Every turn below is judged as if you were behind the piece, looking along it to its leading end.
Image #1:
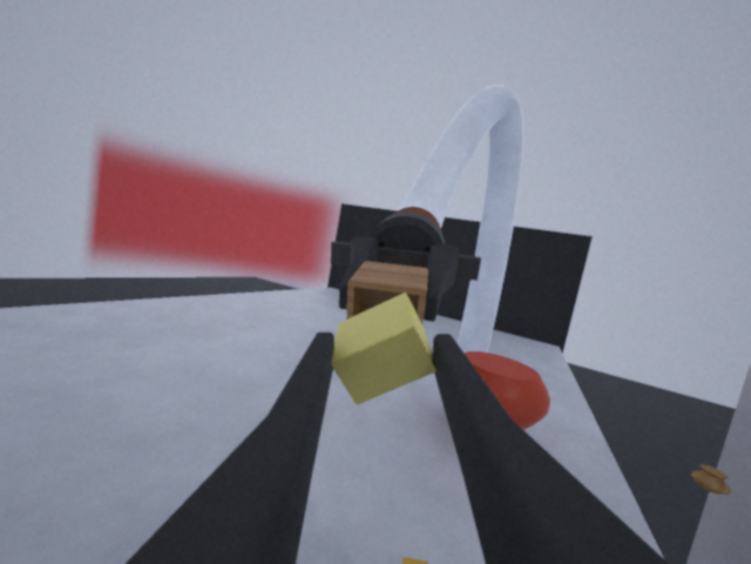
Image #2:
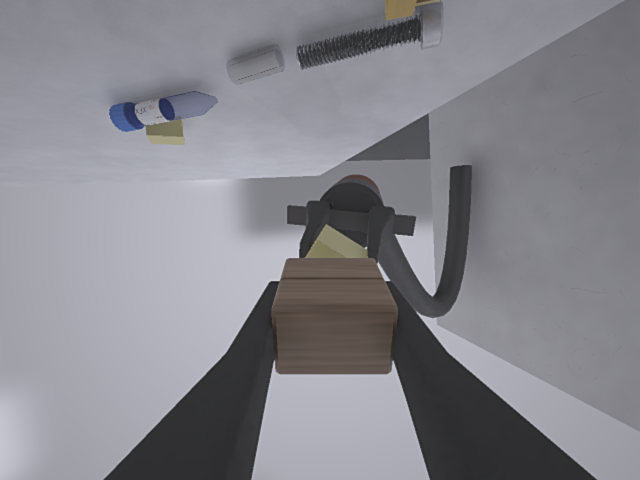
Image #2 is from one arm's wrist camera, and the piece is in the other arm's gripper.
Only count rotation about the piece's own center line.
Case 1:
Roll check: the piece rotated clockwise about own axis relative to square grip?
no
